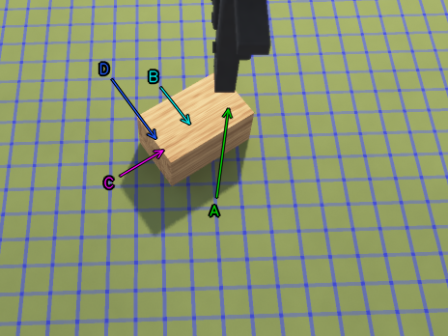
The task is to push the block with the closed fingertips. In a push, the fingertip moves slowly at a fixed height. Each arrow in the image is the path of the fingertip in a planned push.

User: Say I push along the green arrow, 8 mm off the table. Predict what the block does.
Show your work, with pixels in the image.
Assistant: The push goes from (216, 197) to (228, 109).
In the image, it goes mostly up.
The center of mass is at (195, 128). Projected to the push's height, it's at (194, 135).
The push's line passes right of the center of mass.
Pushing up, right of the center of mass, turns it counterclockwise.
Answer: It slides, and turns counterclockwise by about 35° (seen from above).
